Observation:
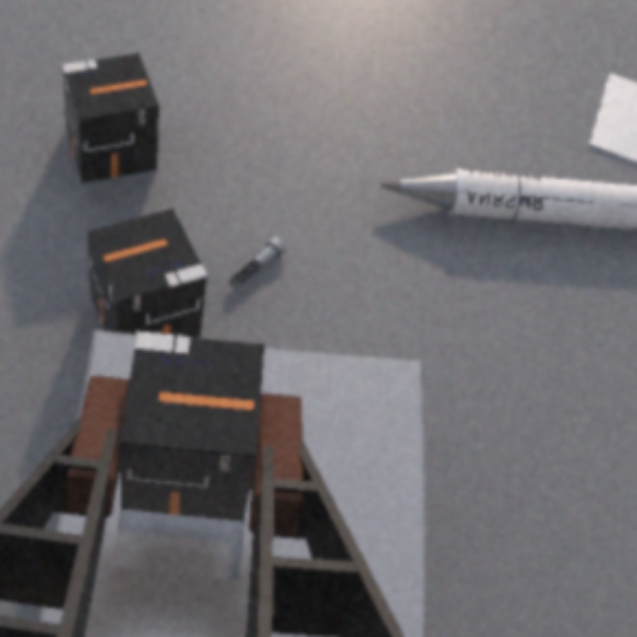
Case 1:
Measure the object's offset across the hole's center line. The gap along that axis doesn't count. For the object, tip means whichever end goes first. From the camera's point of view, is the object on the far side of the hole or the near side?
The far side
